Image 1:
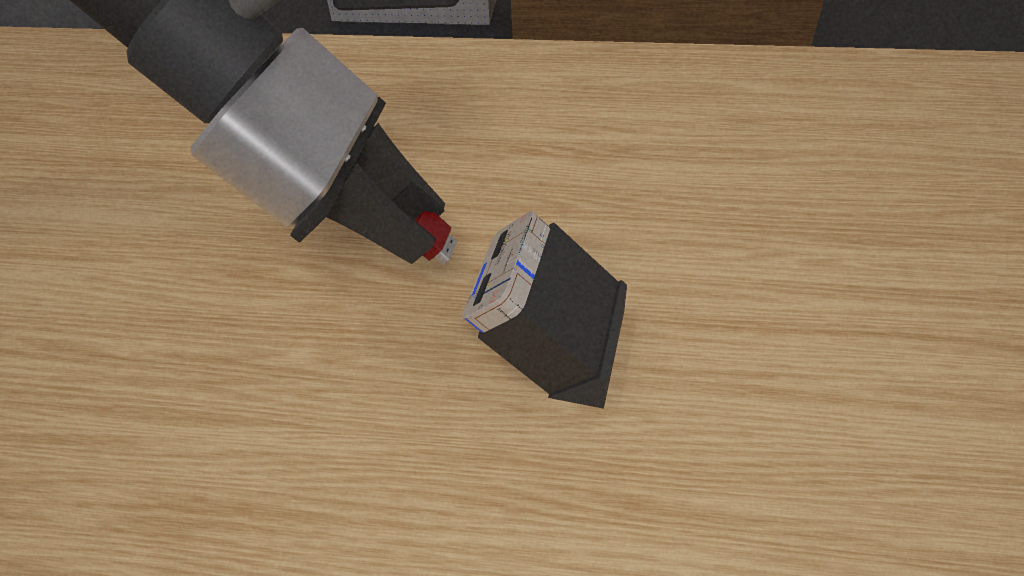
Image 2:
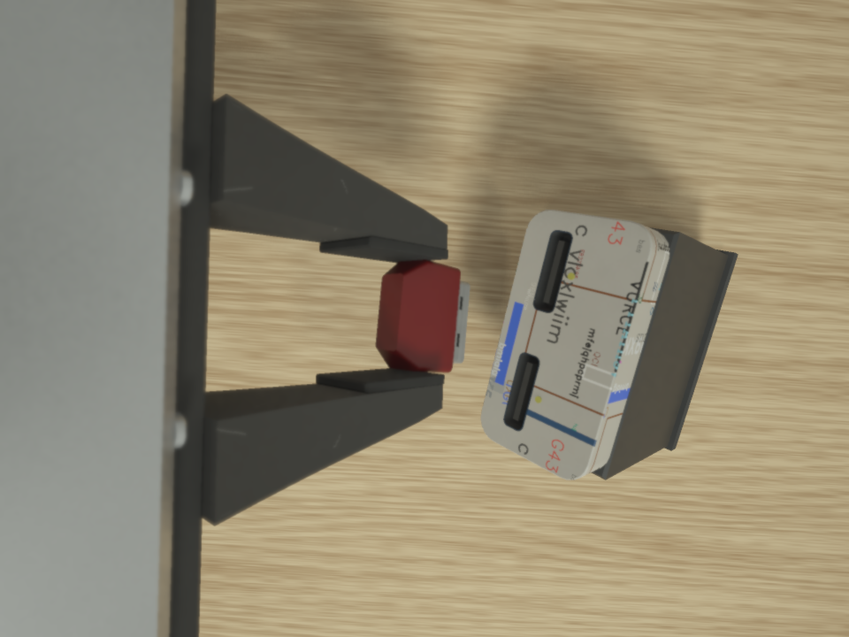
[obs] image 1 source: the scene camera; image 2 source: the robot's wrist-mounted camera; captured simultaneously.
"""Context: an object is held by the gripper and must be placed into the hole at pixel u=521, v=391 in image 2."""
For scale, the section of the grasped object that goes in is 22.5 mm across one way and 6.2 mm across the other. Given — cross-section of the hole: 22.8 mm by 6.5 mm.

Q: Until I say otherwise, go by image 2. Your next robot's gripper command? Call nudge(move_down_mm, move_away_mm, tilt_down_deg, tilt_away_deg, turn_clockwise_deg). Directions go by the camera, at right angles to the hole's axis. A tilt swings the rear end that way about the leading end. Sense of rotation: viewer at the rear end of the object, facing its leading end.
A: nudge(21.0, -4.7, 5, 0, 14)
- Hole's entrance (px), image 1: (482, 289)
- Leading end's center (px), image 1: (450, 252)
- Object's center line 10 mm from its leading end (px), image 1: (437, 241)
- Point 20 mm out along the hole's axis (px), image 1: (455, 267)
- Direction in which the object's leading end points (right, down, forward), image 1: [0.71, 0.64, 0.30]
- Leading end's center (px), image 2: (458, 322)
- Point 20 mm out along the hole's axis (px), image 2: (481, 398)
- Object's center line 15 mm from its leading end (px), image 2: (421, 316)
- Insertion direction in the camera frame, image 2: [0.68, 0.02, 0.74]
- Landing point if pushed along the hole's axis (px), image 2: (501, 323)
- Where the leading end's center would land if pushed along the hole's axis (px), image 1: (477, 275)
